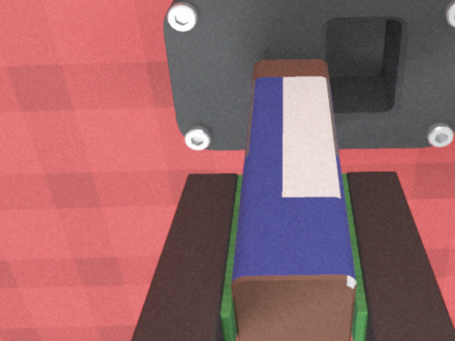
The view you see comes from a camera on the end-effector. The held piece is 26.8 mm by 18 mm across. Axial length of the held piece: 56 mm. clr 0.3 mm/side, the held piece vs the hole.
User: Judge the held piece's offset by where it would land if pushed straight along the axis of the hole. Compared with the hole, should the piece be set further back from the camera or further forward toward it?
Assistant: Further forward
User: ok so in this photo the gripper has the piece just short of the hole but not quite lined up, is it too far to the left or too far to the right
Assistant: too far to the left
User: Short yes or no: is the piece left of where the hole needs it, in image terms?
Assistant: Yes
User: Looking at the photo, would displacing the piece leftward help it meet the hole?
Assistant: No
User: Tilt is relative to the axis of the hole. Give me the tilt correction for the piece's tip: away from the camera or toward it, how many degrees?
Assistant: Away from the camera, 4°
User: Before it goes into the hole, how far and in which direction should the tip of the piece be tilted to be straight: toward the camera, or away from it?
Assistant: 4° away from the camera
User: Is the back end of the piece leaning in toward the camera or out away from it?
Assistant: away
